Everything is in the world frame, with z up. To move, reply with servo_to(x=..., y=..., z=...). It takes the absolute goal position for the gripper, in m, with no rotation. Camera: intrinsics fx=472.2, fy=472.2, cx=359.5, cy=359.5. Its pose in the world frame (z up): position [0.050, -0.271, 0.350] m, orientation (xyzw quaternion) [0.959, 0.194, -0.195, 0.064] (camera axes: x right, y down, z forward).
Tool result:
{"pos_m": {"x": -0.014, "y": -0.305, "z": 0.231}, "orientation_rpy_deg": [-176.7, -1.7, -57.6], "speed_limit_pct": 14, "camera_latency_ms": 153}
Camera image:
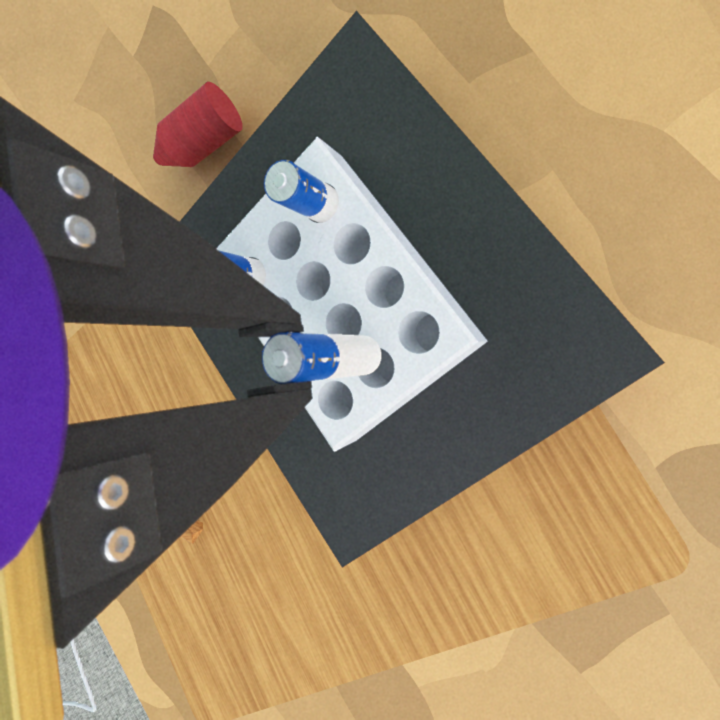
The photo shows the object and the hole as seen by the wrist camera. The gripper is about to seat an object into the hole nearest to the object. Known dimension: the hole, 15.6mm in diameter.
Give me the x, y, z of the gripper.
{"x": -0.014, "y": -0.305, "z": 0.231}
